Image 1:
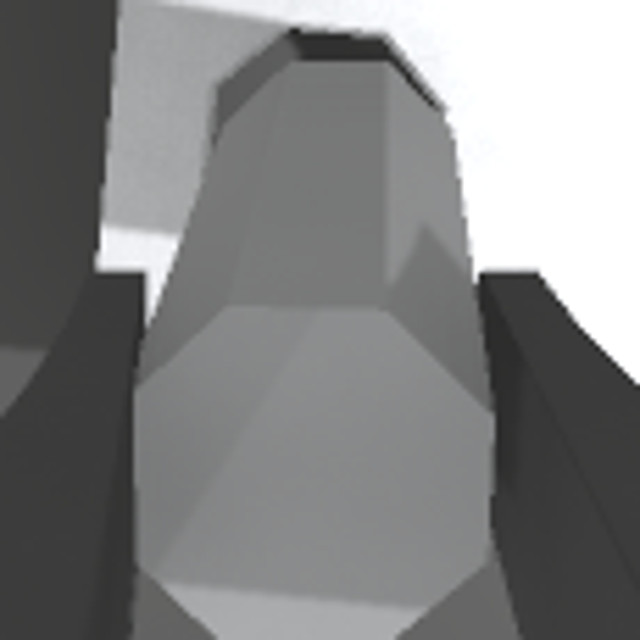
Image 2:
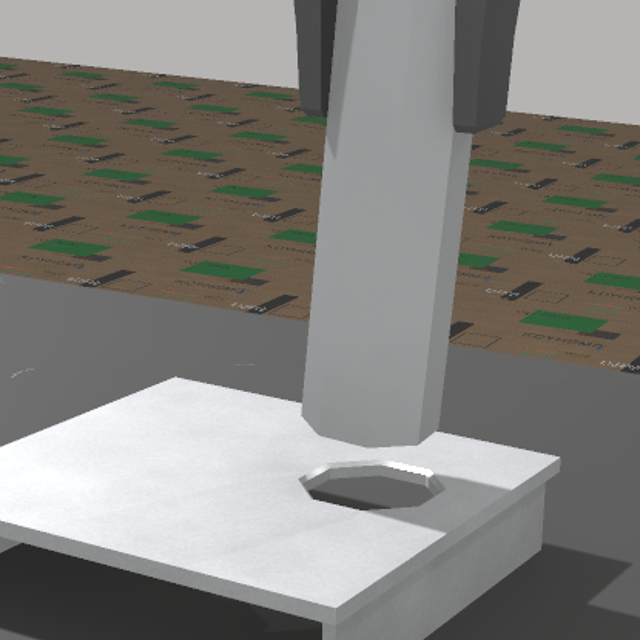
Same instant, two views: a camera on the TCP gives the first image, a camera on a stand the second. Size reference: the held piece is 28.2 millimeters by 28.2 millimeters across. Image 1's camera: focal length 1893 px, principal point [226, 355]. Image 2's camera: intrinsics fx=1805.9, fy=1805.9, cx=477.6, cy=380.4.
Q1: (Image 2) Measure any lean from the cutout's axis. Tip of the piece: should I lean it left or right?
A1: Right.
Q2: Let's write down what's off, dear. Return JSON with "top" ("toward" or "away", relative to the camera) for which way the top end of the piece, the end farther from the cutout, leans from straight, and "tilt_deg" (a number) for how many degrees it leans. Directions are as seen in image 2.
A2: {"top": "toward", "tilt_deg": 3}
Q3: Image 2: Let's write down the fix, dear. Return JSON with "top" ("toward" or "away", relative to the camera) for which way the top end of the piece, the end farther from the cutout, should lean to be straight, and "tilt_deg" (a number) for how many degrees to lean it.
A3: {"top": "away", "tilt_deg": 3}
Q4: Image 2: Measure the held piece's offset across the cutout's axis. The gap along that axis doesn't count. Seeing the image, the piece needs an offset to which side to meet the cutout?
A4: The right
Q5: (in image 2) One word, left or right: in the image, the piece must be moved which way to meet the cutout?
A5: right
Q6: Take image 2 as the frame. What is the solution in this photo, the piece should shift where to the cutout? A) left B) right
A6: B
